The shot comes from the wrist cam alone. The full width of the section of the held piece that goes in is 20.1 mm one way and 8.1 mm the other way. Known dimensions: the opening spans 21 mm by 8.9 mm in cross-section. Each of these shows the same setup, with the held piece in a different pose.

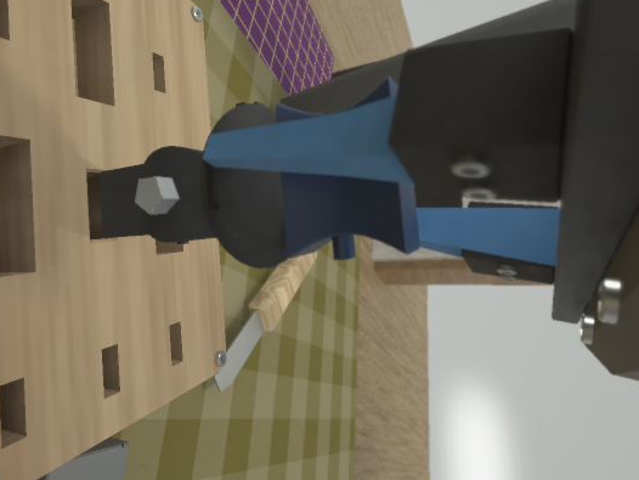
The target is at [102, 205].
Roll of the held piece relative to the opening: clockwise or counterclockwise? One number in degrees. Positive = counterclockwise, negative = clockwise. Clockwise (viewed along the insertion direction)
0

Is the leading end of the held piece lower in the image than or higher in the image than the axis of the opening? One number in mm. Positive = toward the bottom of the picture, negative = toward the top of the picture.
0.3

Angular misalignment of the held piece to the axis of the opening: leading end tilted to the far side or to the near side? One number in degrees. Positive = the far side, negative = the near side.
0
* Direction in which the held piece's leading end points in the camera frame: [-0.86, 0.09, 0.51]
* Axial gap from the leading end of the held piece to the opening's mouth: 3.7 mm

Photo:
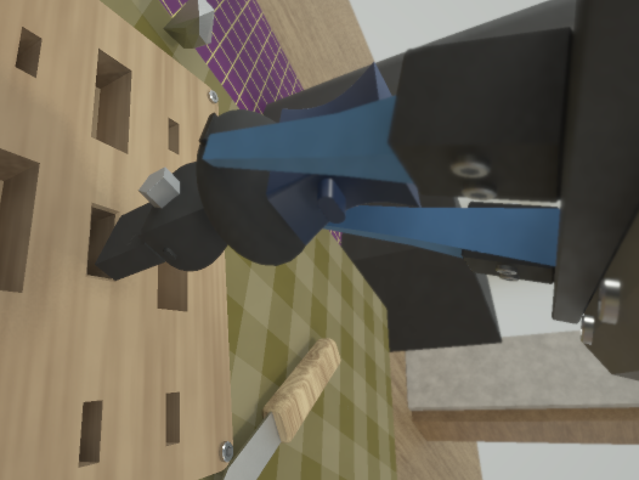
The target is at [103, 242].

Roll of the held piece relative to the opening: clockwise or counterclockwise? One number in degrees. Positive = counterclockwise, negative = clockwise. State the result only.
-28

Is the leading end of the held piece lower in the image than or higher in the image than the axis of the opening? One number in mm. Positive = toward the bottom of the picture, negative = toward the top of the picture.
2.8
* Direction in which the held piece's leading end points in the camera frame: [-0.81, 0.34, 0.48]
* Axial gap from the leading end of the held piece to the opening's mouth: 1.6 mm

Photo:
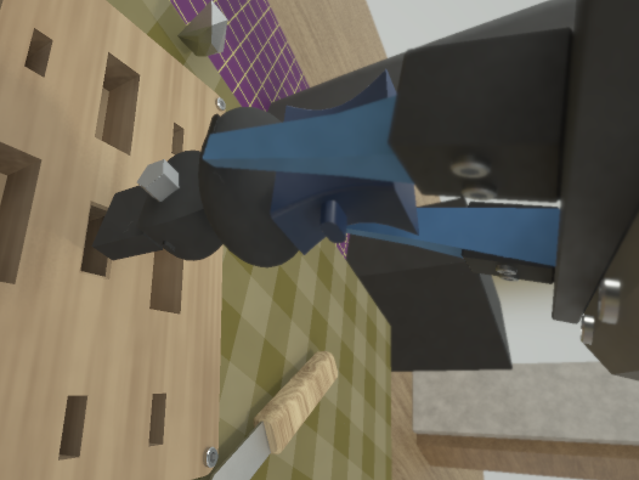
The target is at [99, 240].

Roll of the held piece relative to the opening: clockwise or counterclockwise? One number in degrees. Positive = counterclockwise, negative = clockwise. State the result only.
-17

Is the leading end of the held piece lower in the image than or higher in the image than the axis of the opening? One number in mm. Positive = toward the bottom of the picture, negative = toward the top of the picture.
-3.0

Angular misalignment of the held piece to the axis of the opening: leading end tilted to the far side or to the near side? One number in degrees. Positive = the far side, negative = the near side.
-1
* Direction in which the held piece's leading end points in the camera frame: [-0.84, 0.22, 0.49]
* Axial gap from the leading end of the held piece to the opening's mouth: 4.3 mm

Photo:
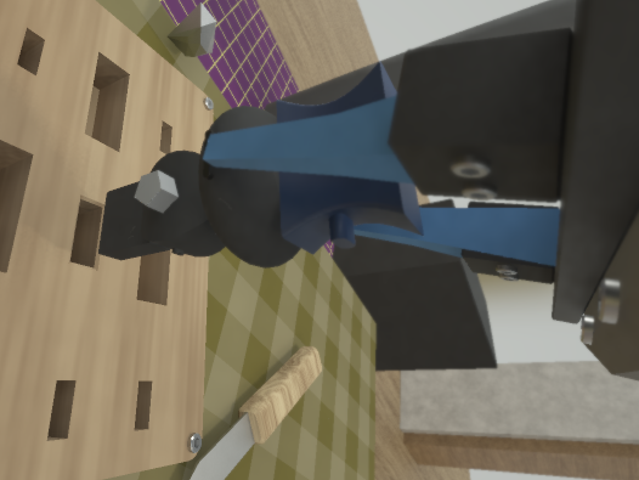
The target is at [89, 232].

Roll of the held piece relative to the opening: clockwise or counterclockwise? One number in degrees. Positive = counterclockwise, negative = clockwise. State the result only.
0

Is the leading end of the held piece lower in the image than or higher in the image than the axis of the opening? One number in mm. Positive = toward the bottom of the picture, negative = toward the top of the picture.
0.0

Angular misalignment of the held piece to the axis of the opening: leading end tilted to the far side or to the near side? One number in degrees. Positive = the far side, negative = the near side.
0
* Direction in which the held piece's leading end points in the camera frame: [-0.84, 0.22, 0.49]
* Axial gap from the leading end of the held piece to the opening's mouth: 11.0 mm

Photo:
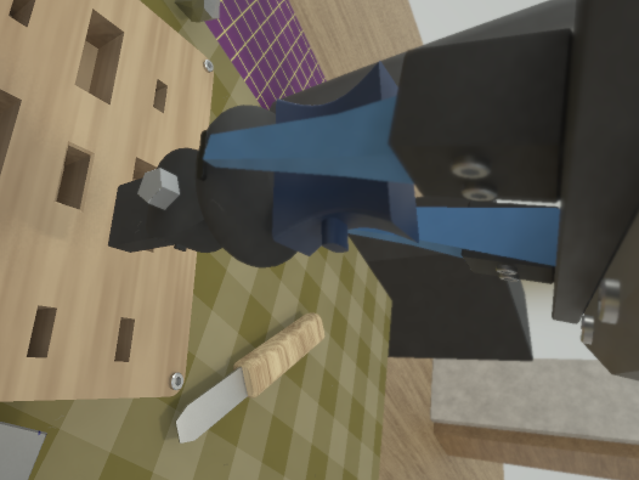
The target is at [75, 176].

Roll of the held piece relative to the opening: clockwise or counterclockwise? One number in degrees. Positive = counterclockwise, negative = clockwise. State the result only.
0

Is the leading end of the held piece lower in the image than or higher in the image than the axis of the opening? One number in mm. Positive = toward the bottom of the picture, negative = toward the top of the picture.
17.9

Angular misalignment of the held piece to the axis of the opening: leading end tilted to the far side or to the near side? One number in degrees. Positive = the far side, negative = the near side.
0
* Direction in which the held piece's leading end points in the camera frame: [-0.80, 0.18, 0.57]
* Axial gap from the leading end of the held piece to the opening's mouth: 19.3 mm

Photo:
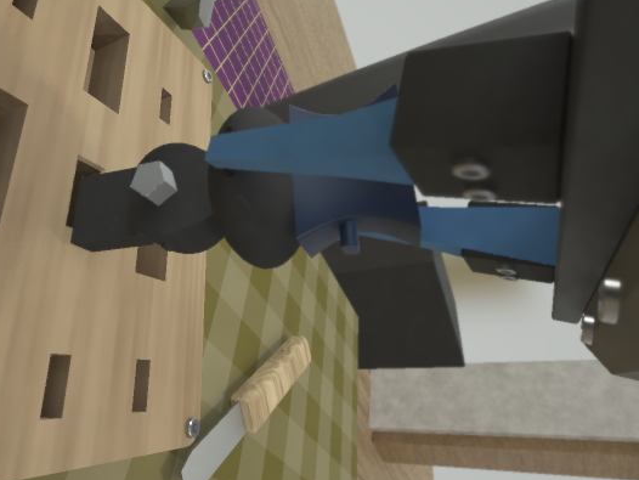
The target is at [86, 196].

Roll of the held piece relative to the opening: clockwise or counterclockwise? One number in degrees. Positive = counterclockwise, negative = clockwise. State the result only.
0

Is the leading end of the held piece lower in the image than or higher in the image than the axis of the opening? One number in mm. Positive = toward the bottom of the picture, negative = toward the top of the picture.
5.1

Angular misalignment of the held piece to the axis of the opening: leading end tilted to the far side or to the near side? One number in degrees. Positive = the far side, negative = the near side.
-8
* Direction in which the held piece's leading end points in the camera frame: [-0.94, 0.14, 0.30]
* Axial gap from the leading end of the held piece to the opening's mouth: 0.8 mm
